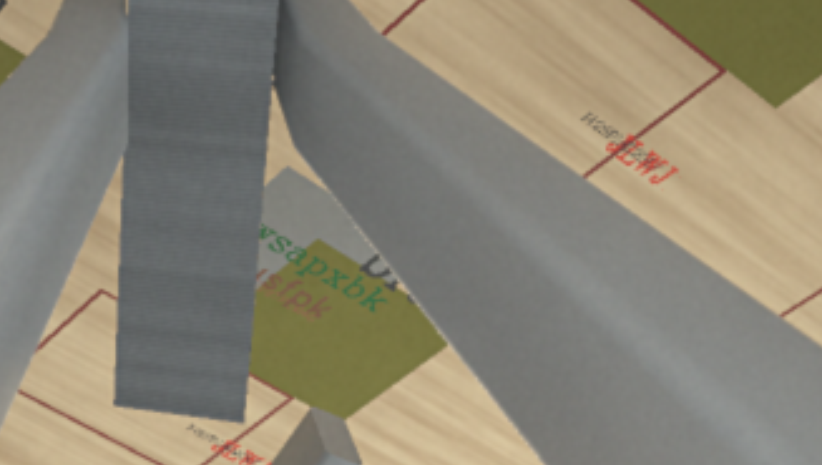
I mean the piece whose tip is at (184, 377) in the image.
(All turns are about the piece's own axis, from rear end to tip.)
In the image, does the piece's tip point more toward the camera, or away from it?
Away
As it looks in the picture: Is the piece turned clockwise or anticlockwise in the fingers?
Clockwise
